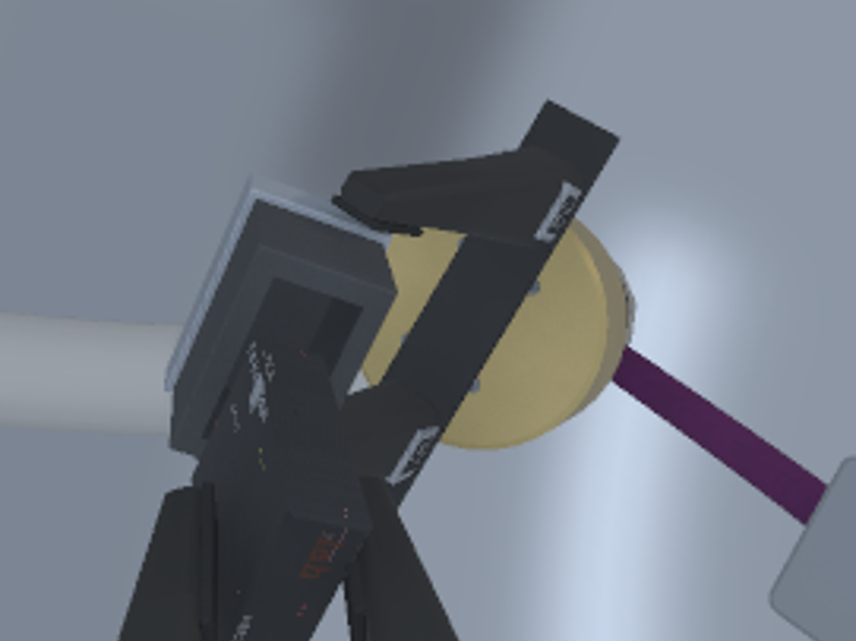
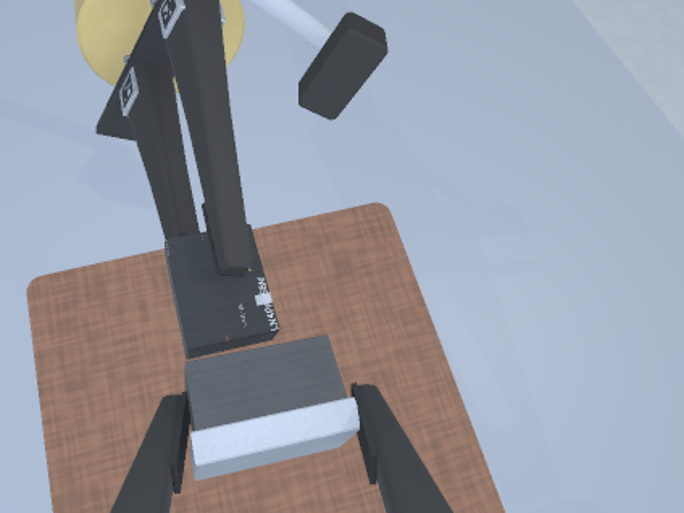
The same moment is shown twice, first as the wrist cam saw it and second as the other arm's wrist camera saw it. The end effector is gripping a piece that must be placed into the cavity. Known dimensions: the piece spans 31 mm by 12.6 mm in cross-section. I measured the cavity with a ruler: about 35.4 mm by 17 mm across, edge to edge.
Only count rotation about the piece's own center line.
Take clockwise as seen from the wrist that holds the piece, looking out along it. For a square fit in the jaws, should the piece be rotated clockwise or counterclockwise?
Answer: Counterclockwise
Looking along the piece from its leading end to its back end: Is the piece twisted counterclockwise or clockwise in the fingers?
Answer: Counterclockwise
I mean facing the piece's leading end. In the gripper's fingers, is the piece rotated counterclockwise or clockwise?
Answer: Counterclockwise
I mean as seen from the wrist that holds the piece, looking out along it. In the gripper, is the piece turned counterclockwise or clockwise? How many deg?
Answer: 25° clockwise
